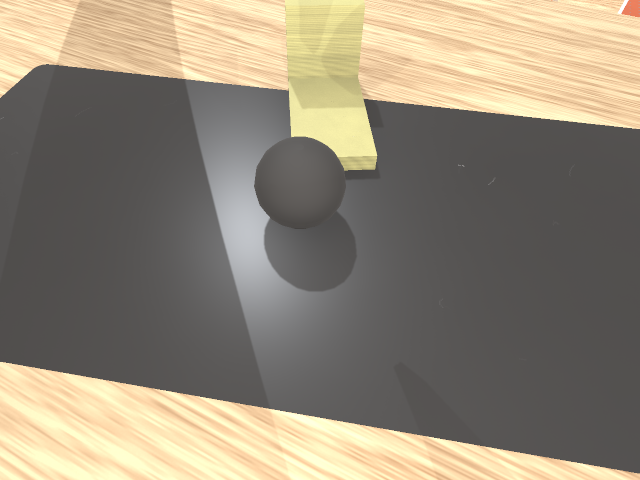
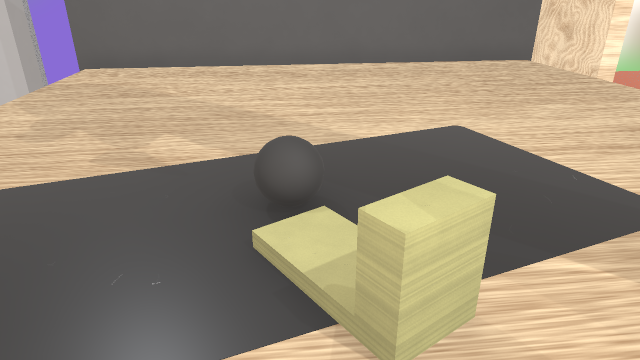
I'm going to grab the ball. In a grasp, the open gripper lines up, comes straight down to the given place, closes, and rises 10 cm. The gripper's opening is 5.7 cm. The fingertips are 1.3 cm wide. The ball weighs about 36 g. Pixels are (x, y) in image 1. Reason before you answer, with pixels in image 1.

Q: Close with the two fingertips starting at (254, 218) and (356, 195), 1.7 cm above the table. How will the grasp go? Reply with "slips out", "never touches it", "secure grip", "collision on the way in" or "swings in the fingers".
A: Way in: clear.
The fingers overlap it by 3.1 cm from their tips.
Width at the pads: 4.7 cm
Once gripped, the pads press on it about 20° from head-on.
Weight: about 36 g
Center of mass: (300, 183), 1.1 cm horizontally from the middle of where it's gripped
The pads can hold that.
Answer: secure grip
